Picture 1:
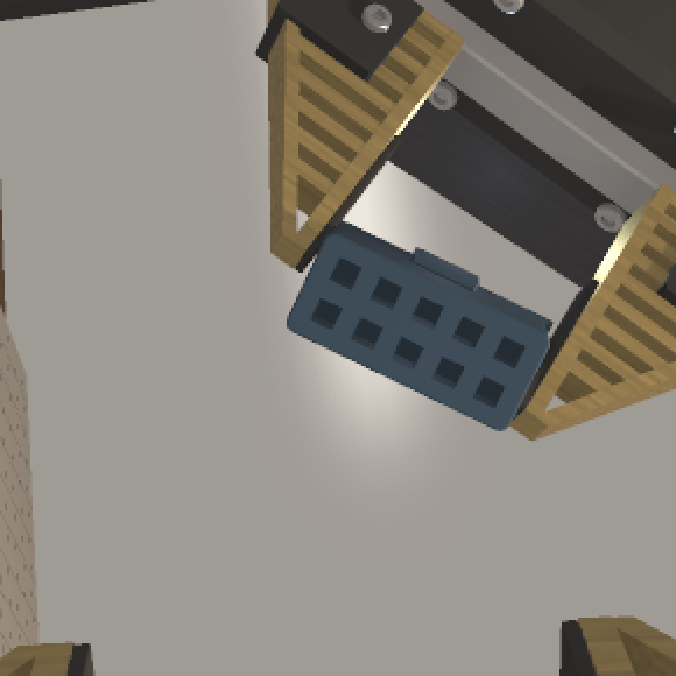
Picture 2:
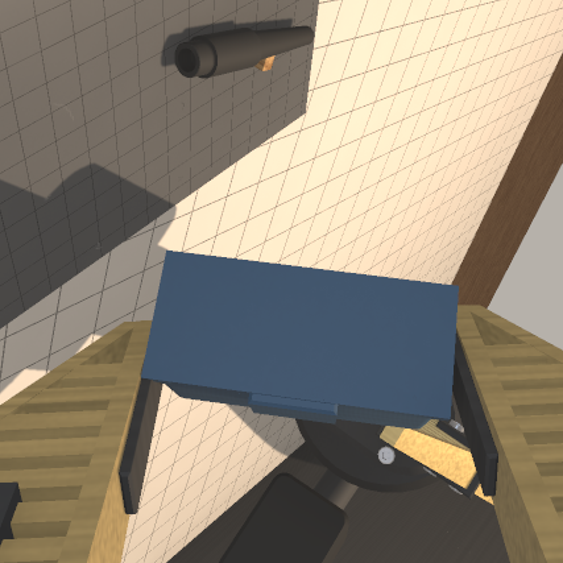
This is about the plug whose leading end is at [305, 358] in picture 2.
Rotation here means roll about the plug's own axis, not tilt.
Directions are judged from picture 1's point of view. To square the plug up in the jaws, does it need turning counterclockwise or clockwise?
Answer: Clockwise

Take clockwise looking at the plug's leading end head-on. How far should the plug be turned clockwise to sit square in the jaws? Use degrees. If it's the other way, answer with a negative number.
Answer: 10

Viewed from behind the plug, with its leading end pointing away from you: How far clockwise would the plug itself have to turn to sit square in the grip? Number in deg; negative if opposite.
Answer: -10

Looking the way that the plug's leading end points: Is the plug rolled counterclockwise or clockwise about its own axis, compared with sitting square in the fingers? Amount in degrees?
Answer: Clockwise, 10°
